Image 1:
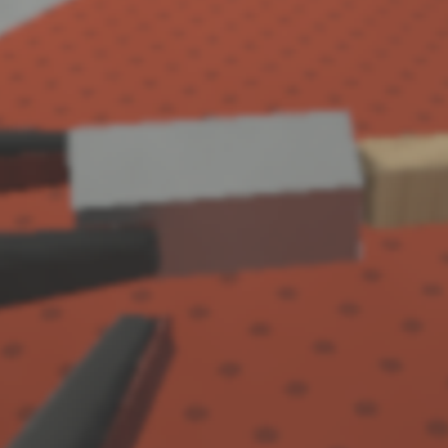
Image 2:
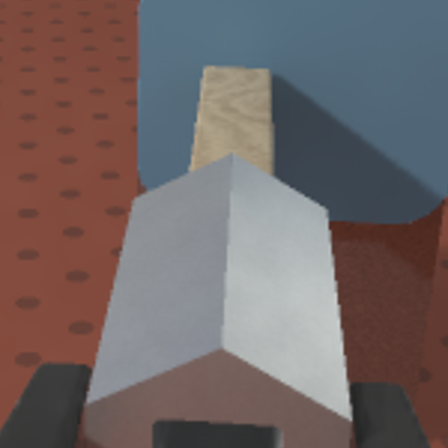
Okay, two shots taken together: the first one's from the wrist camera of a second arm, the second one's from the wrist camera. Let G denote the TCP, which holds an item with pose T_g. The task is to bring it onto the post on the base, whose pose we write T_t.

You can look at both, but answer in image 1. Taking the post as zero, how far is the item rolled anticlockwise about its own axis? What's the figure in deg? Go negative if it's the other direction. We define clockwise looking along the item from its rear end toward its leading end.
0
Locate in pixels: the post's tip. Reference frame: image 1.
[356, 185]
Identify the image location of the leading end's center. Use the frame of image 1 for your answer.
[344, 186]
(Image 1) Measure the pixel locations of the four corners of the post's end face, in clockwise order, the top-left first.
[351, 147], [365, 173], [362, 224], [348, 196]
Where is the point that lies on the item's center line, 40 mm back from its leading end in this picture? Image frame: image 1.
[125, 203]
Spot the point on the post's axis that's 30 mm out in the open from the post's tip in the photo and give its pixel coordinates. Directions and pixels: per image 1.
[194, 198]
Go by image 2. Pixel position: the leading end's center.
[227, 252]
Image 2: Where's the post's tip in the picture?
[227, 244]
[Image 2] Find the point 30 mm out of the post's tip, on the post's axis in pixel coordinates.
[221, 360]
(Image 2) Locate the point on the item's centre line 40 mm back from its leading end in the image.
[217, 422]
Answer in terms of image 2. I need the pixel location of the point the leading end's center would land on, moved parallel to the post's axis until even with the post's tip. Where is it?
[227, 244]
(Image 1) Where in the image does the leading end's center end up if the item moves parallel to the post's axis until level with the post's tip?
[356, 185]
